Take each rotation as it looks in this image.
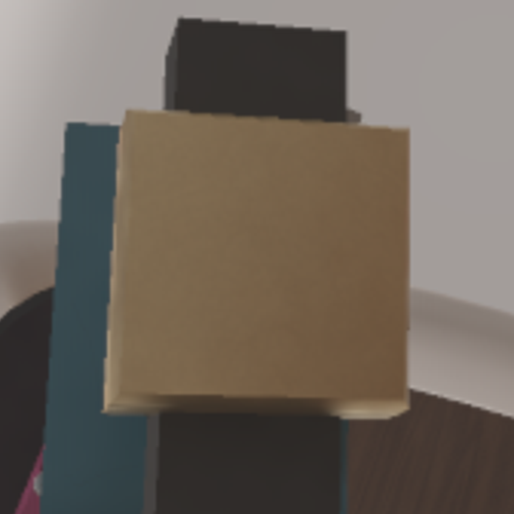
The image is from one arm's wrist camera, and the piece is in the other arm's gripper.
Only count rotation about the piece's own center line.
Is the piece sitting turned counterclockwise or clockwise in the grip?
counterclockwise

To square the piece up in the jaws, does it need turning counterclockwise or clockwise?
clockwise
